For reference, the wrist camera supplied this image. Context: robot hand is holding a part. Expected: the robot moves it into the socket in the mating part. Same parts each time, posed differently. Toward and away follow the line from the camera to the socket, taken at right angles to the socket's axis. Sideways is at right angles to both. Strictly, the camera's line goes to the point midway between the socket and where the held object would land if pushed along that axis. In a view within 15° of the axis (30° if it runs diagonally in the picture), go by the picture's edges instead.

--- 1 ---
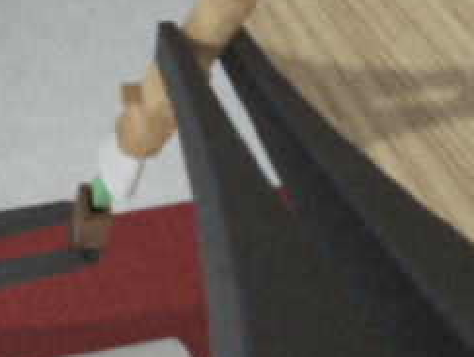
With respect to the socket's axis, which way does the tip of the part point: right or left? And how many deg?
Left, 9 deg
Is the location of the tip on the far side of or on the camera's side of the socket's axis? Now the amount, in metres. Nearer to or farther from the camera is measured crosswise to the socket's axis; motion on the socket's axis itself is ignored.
Camera's side, 0.0011 m
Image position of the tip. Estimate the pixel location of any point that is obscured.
x=99, y=194
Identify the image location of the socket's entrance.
x=95, y=201

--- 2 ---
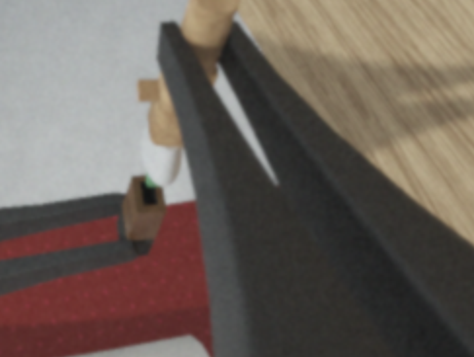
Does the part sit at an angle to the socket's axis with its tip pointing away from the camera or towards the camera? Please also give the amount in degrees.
Away, 6 deg
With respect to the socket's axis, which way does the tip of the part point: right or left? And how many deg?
0 deg
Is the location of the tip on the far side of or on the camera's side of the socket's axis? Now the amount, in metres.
Far side, 0.0019 m
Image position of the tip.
x=152, y=174
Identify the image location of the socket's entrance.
x=149, y=193

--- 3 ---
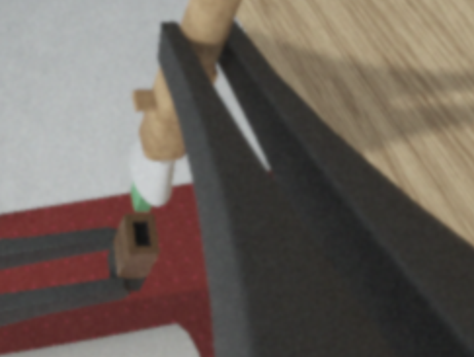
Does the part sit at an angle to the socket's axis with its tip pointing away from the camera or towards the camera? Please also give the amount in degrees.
Towards, 3 deg
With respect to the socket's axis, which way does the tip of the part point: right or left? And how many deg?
Right, 1 deg
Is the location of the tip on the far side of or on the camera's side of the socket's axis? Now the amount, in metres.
Far side, 0.0051 m
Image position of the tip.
x=139, y=200
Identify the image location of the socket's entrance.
x=141, y=233

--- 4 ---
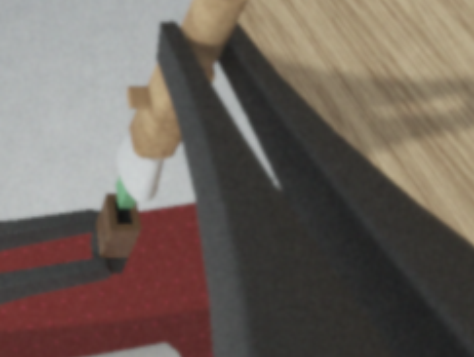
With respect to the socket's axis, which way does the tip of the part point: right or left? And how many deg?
Left, 3 deg
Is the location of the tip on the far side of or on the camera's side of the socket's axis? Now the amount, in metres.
Far side, 0.0014 m
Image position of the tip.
x=123, y=196
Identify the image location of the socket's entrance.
x=123, y=211

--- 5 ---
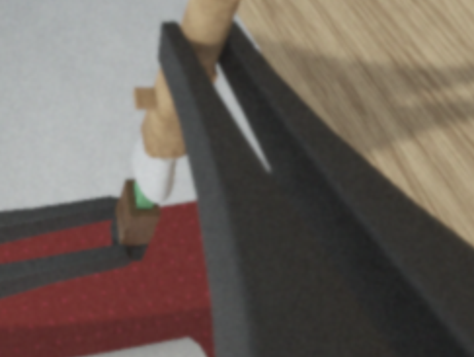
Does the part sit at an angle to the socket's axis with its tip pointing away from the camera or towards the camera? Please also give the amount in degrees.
0 deg
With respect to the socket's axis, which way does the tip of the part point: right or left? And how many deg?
0 deg
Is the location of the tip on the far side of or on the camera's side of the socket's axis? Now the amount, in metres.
0.0000 m
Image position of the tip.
x=142, y=197
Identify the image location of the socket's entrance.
x=142, y=197

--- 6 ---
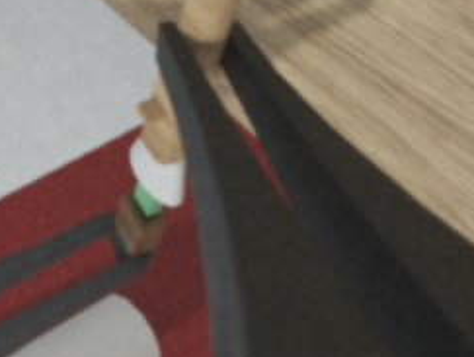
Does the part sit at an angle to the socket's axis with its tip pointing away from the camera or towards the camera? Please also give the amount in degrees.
Towards, 1 deg
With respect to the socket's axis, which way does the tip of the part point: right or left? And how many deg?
Right, 1 deg
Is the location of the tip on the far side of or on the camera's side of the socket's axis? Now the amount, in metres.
0.0000 m
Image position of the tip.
x=147, y=204
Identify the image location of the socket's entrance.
x=146, y=206

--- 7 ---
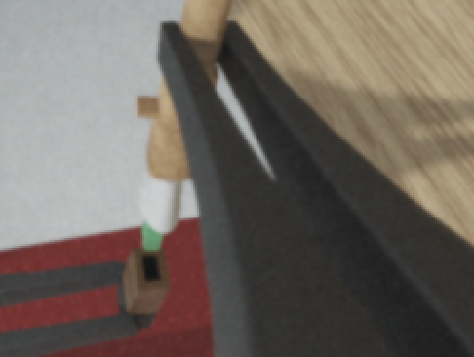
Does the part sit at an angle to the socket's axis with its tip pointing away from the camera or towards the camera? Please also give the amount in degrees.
Towards, 10 deg
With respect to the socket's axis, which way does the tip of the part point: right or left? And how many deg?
Right, 5 deg
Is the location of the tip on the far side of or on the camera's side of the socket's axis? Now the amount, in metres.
Far side, 0.0044 m
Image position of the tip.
x=150, y=239
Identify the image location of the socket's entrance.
x=151, y=267

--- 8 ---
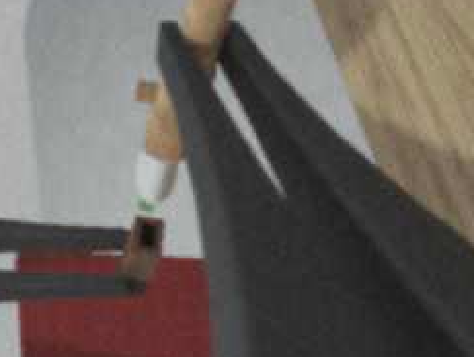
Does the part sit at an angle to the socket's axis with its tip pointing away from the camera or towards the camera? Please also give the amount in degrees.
0 deg
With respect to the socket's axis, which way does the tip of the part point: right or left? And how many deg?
Right, 1 deg
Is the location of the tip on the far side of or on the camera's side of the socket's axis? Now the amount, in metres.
Far side, 0.0016 m
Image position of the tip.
x=146, y=200
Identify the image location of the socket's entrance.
x=148, y=235
